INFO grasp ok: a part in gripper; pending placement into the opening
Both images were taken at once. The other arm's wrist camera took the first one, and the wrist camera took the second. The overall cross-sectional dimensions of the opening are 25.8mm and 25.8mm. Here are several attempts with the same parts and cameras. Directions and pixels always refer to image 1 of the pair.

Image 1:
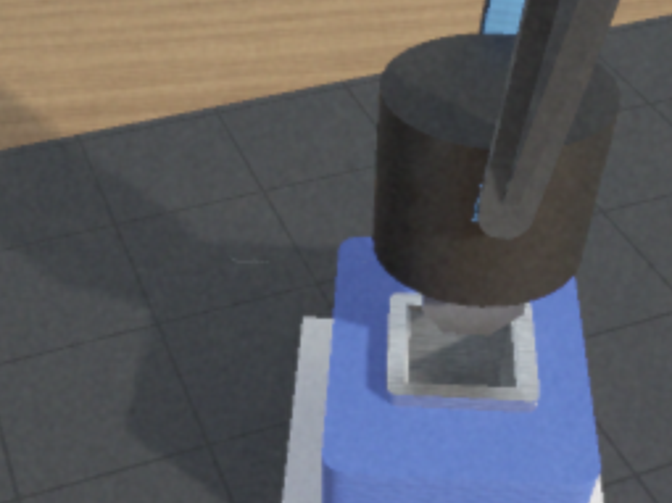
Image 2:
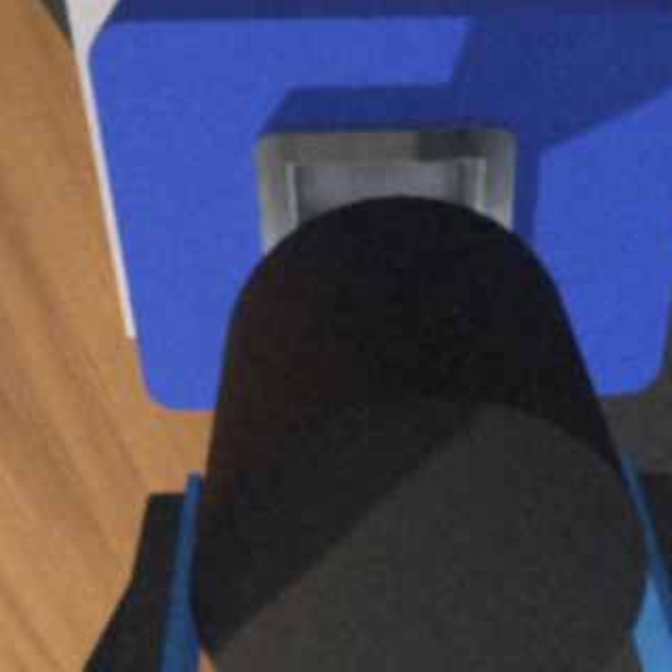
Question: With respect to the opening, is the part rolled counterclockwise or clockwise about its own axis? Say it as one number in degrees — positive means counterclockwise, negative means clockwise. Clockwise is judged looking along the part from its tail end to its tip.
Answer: 0
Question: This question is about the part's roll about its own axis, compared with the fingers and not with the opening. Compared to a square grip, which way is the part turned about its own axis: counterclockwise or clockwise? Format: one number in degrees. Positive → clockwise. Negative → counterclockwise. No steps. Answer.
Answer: 0
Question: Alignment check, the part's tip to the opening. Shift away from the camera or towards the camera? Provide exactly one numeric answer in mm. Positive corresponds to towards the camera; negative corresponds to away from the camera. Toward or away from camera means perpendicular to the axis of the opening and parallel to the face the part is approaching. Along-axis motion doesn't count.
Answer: 0.0
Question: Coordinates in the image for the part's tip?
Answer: [465, 319]
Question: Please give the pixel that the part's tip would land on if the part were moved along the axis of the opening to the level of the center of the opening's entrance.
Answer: [461, 344]

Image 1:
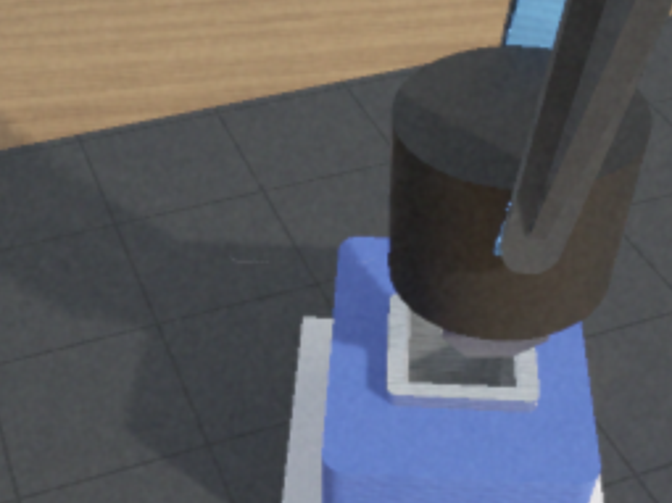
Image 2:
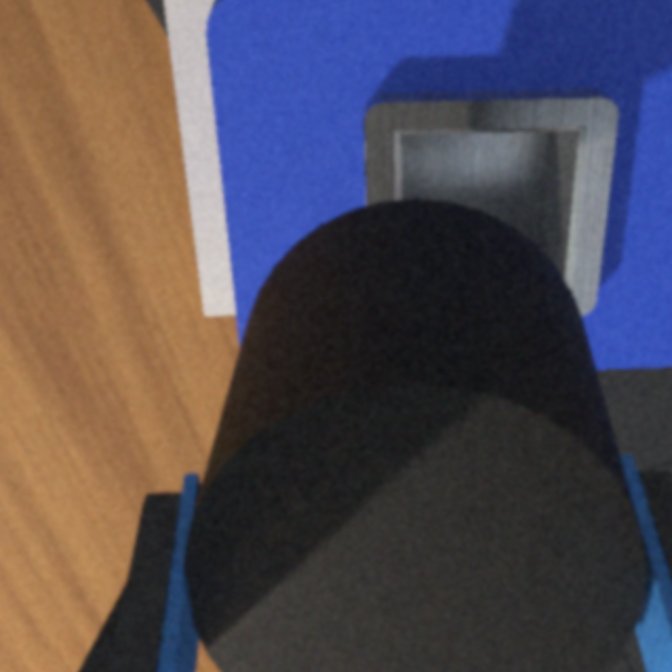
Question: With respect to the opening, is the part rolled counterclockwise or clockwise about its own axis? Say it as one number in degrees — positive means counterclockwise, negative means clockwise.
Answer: 0
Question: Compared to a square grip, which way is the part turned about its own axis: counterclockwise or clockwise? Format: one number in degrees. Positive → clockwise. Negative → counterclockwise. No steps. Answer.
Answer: 0
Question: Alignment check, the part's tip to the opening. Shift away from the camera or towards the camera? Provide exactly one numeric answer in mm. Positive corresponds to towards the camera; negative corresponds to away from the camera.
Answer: -11.0
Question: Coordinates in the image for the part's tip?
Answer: [487, 339]
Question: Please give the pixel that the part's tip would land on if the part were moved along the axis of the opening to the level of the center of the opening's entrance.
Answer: [480, 379]

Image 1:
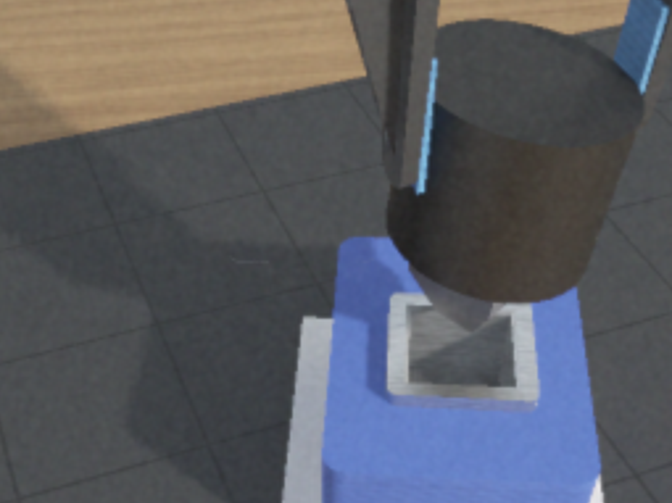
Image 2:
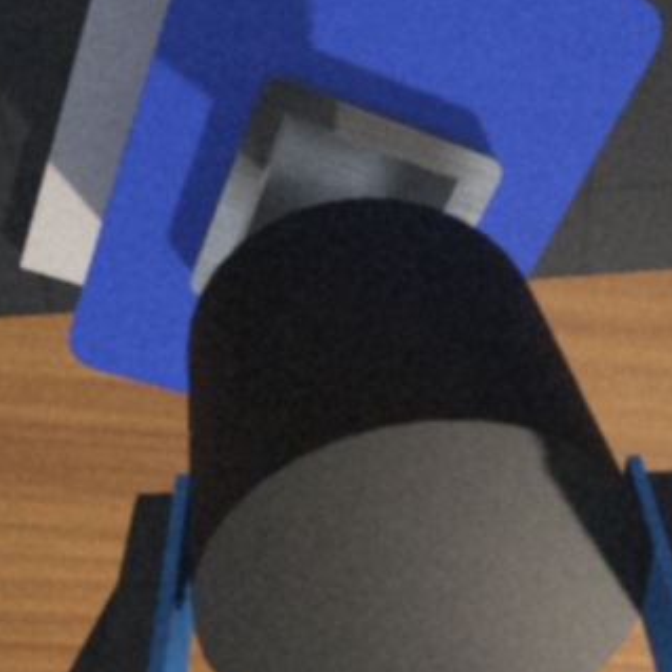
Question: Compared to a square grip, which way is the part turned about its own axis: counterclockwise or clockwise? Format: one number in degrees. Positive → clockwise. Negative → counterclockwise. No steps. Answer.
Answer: -29
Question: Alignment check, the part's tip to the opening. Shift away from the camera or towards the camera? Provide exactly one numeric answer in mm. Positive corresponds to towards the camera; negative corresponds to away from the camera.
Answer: +0.2
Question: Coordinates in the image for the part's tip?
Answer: [466, 311]
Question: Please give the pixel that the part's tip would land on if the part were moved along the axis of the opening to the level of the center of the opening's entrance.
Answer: [461, 344]

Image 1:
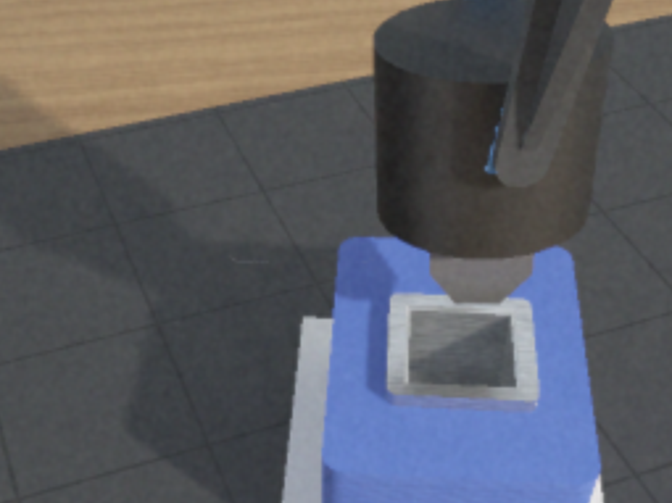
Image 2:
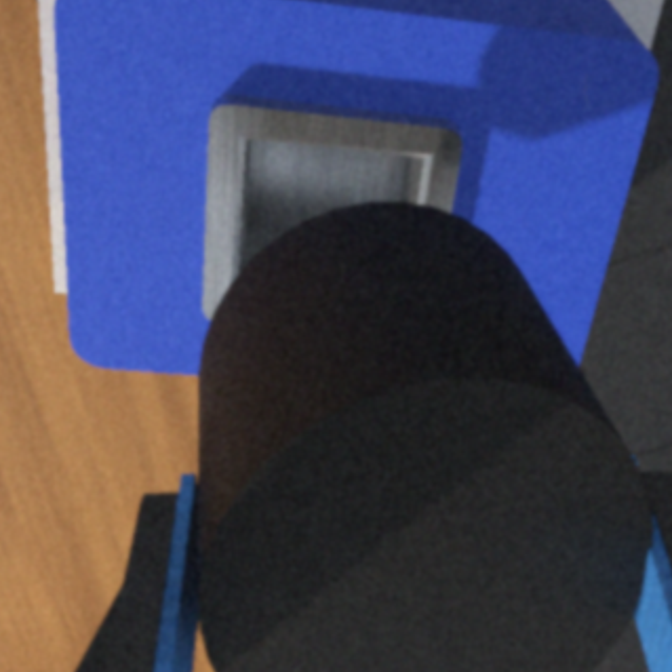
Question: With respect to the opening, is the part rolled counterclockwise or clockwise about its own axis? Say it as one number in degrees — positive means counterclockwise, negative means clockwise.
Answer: -1
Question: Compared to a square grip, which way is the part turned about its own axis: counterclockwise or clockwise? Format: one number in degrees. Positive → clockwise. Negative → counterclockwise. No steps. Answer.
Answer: +9
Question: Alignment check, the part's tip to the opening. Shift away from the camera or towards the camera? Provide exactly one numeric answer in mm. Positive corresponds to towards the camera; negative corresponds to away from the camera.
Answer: +3.9
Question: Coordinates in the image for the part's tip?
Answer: [477, 290]
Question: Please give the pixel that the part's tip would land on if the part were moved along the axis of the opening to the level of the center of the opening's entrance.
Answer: [470, 335]

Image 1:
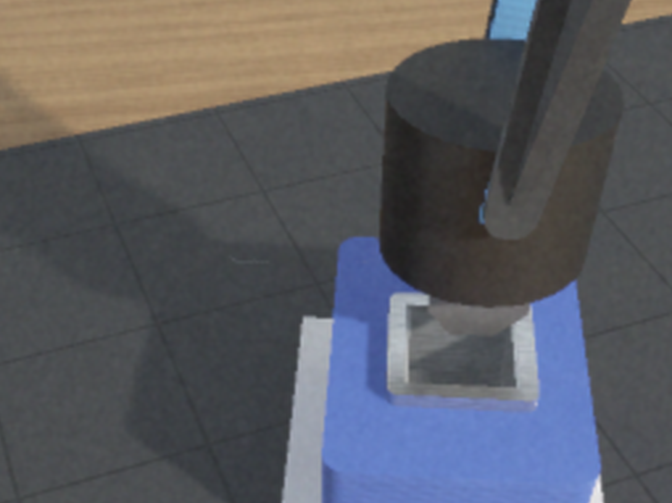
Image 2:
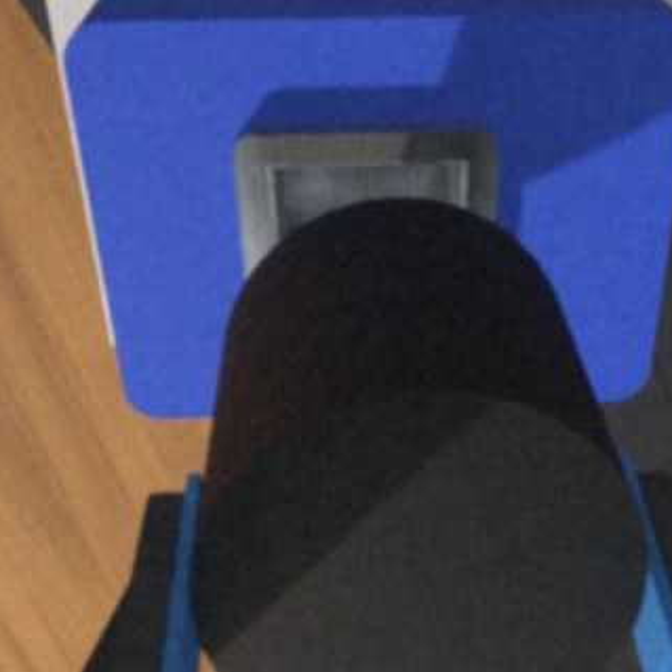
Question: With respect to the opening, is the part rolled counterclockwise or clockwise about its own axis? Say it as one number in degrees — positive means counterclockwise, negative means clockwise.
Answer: 0
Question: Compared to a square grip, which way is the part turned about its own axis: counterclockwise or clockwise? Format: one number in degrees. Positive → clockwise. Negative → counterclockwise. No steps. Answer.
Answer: 0
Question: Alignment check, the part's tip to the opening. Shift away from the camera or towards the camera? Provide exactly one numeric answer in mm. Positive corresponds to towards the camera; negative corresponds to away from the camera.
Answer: +2.4
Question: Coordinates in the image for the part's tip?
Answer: [470, 320]
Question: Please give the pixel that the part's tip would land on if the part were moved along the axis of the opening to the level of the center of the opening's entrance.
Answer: [467, 338]

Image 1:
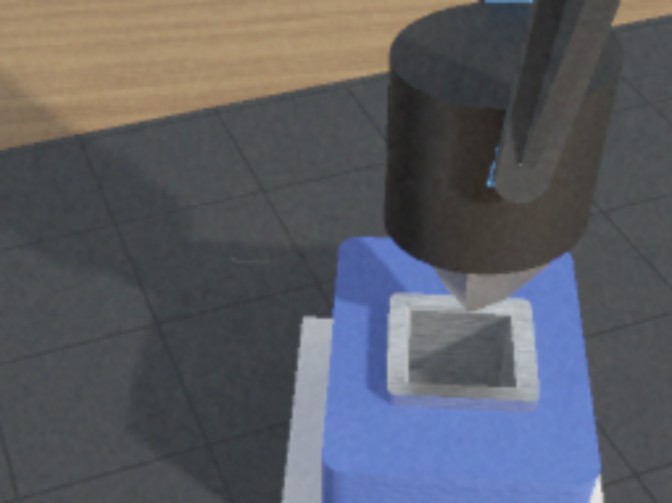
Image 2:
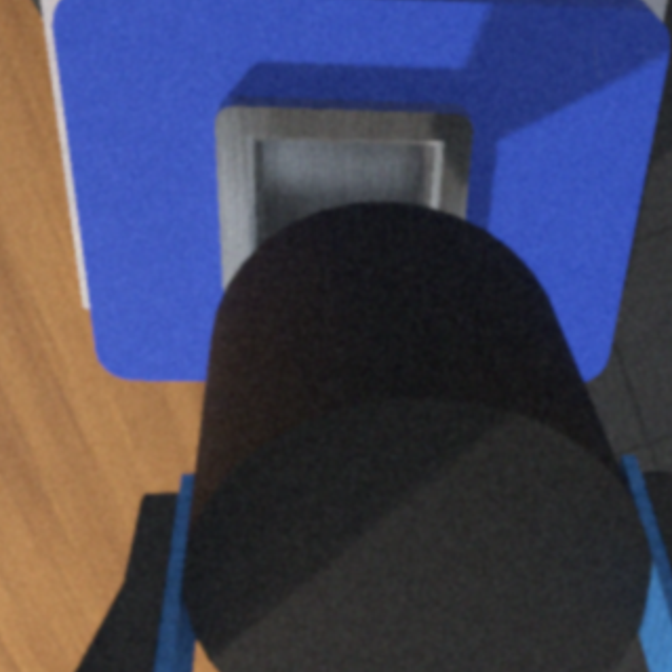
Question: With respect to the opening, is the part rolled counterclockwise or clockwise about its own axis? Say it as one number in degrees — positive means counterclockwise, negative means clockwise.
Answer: +31
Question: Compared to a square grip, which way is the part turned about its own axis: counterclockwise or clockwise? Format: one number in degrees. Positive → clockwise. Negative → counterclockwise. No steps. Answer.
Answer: -27
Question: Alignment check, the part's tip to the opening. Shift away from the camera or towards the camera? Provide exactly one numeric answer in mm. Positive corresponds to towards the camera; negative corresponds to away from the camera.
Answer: +5.1
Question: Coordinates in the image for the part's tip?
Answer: [475, 293]
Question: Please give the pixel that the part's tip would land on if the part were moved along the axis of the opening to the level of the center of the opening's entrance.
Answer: [470, 331]
